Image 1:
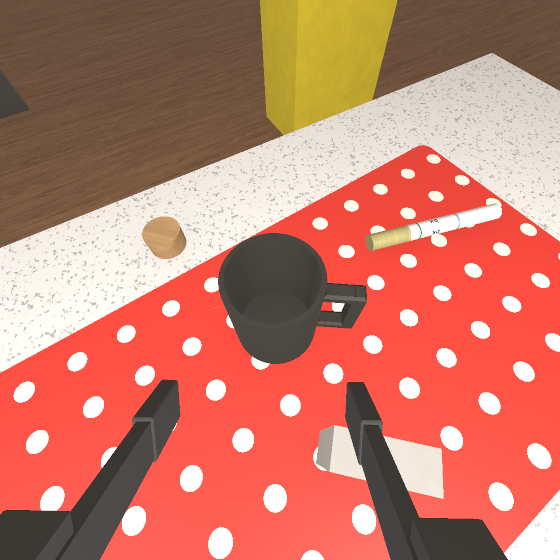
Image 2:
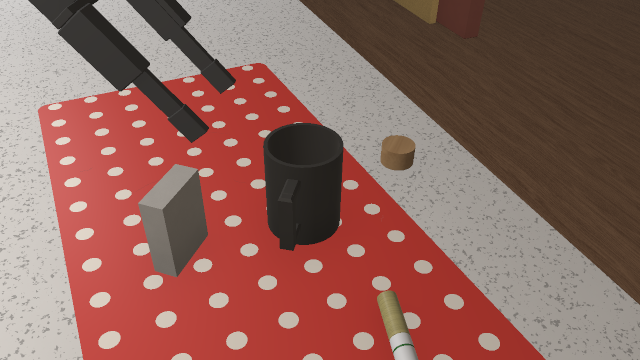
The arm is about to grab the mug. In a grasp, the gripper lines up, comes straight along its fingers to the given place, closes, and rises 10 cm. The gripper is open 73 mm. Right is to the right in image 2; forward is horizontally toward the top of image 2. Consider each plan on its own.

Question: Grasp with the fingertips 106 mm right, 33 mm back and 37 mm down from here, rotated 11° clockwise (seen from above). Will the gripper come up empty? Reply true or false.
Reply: true

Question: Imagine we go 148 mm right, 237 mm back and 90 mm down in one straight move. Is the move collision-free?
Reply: No.

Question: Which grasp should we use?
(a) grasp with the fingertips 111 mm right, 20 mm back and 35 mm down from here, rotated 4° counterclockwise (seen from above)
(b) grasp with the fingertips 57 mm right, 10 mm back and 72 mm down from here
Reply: (b)

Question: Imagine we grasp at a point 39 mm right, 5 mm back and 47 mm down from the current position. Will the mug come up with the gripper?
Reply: No.

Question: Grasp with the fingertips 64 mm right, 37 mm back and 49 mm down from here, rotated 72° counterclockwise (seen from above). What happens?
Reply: It's held firmly, and lifts cleanly.

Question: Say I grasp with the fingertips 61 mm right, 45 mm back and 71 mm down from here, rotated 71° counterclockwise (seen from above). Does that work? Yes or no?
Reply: Yes

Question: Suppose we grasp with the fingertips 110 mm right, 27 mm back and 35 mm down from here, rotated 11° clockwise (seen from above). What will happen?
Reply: It slips out of the fingers as they lift.

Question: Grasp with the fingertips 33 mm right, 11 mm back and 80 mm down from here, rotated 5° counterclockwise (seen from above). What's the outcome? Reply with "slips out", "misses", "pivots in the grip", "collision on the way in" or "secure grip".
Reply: collision on the way in

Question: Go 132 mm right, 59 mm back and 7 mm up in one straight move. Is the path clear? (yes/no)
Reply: yes

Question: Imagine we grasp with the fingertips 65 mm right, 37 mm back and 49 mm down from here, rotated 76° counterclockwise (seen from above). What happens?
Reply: It's held firmly, and lifts cleanly.
